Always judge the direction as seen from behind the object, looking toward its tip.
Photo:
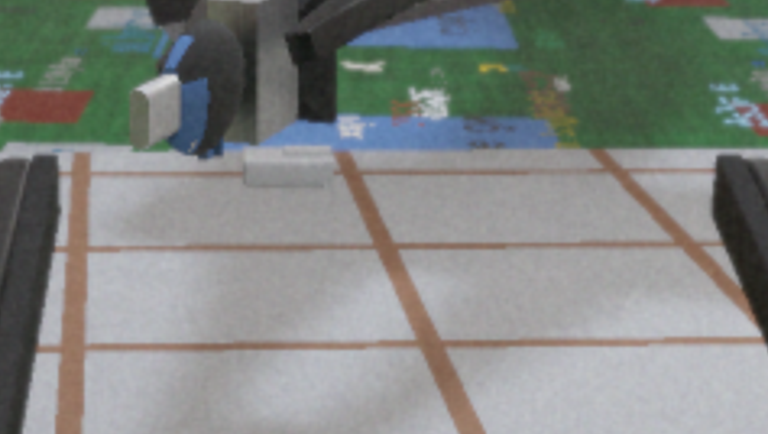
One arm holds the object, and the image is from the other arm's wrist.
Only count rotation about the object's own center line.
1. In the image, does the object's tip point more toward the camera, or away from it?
toward

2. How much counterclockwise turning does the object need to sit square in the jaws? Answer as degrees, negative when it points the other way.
-17

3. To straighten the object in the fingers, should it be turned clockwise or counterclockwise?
clockwise
